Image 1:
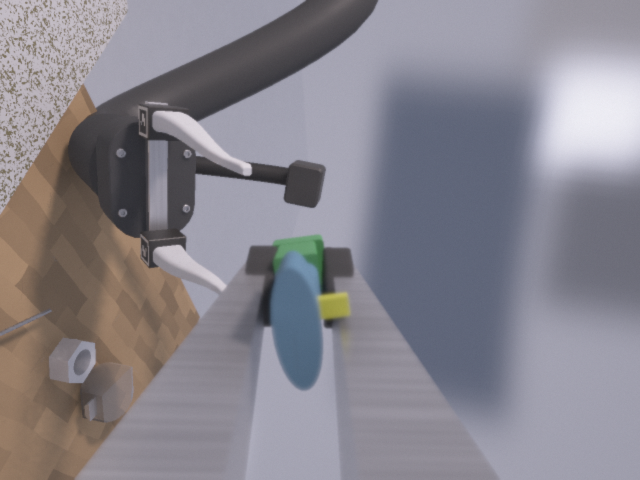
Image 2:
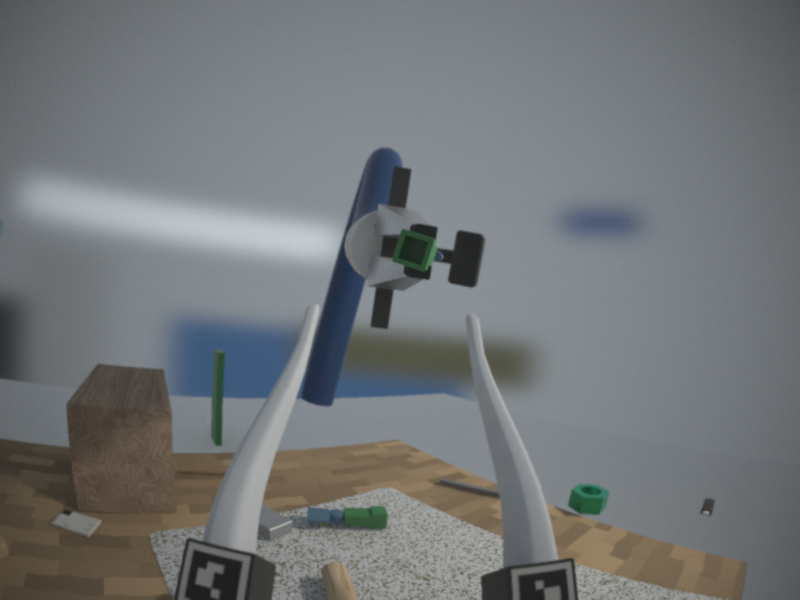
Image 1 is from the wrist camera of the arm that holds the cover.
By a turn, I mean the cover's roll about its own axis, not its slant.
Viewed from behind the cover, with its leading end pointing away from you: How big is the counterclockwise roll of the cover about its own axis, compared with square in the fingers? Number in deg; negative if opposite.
9
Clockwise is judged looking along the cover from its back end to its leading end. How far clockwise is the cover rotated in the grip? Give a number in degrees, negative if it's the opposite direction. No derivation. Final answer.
-9
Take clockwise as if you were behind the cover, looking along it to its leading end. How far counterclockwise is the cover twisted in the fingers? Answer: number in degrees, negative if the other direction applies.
9
